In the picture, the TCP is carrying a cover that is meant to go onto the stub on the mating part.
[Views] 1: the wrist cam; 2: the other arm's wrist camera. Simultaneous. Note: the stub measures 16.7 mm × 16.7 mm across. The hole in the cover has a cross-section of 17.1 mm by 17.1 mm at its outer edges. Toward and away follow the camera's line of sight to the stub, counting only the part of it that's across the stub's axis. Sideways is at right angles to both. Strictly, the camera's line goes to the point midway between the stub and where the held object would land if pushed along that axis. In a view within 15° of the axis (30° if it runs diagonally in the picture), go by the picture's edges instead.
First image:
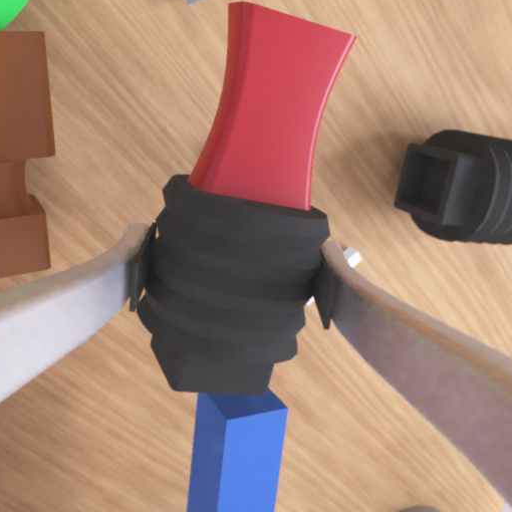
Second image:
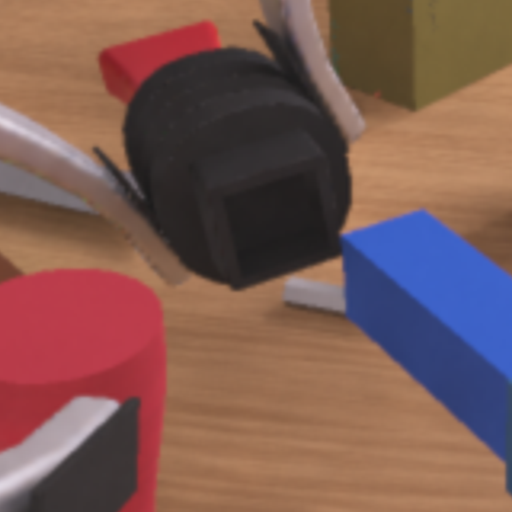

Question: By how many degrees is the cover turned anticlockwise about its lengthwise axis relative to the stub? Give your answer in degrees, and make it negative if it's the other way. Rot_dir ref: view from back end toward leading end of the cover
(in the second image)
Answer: -6.7
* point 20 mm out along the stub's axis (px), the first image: (250, 321)
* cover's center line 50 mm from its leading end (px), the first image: (259, 153)
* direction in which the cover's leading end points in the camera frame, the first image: [-0.24, 0.96, 0.17]
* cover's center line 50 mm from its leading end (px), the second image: (198, 110)
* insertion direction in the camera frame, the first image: [-0.10, 0.97, 0.24]
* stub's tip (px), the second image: (384, 262)
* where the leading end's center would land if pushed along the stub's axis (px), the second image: (313, 255)
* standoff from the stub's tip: 12.8 mm
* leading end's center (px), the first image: (205, 369)
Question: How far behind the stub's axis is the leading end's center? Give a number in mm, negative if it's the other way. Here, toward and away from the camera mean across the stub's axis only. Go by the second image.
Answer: -13.4
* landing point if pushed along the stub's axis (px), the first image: (201, 418)
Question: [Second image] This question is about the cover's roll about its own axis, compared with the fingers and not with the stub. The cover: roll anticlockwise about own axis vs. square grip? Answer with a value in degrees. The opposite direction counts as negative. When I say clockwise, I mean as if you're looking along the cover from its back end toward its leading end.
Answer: 20.1
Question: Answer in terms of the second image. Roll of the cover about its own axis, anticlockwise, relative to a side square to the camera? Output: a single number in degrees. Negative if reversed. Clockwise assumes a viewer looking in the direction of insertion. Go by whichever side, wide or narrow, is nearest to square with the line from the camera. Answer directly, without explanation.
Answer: 19.4
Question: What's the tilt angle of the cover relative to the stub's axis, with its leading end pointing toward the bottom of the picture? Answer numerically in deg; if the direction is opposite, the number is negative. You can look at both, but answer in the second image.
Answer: 7.1
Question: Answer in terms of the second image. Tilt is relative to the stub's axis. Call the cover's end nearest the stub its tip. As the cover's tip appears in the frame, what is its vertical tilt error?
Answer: Tip tilted down
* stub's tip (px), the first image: (242, 395)
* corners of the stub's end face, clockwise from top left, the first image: (198, 383), (255, 374), (288, 407), (227, 420)
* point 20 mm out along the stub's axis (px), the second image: (329, 215)
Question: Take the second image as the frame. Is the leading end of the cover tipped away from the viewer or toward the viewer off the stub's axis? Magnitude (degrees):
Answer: toward, 5.5°
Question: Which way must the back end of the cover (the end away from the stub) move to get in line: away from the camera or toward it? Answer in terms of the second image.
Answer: Toward it
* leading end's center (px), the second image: (278, 224)
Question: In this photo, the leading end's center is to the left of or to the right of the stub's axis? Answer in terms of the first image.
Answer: left
